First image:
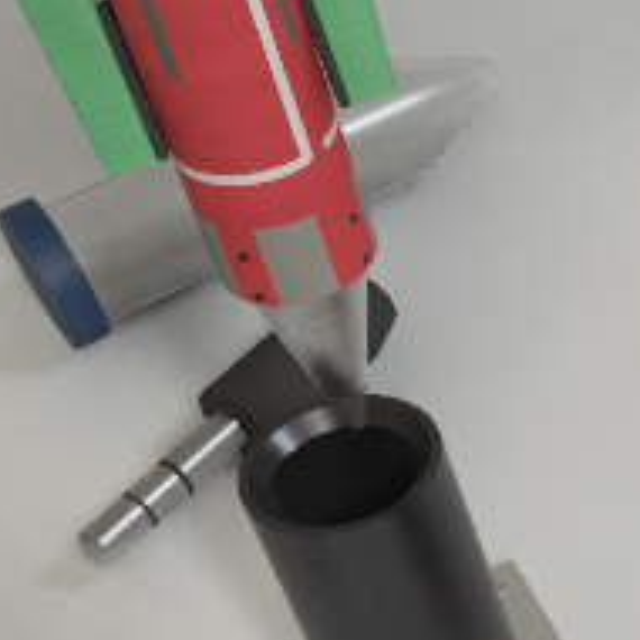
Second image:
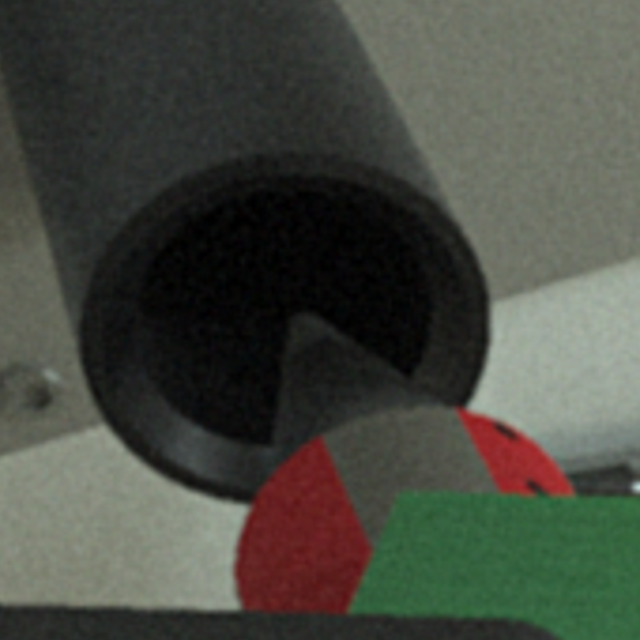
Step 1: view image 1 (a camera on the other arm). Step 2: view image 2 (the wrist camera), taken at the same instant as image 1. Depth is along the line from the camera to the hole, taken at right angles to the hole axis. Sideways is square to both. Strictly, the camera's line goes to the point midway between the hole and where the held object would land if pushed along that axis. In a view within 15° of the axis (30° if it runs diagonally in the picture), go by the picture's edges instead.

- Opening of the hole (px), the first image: (339, 463)
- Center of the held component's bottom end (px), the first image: (358, 423)
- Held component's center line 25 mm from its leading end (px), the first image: (297, 254)
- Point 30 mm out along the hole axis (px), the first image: (256, 262)
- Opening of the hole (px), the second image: (294, 339)
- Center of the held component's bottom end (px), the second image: (305, 327)
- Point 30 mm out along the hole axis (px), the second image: (411, 629)
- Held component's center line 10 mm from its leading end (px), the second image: (344, 412)
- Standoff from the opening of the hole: 0.50 cm
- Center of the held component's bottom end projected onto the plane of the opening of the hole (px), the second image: (287, 285)
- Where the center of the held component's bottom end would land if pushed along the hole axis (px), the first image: (370, 455)
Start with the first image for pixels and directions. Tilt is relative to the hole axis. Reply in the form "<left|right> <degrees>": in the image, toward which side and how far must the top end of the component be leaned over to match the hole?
left 1.7
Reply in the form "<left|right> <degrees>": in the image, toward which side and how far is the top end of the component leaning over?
right 1.7
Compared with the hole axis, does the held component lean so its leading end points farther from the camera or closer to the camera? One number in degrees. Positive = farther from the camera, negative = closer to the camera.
1.0
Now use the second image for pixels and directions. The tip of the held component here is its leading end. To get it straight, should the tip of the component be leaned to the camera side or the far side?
Lean it 1.6° to the camera side.
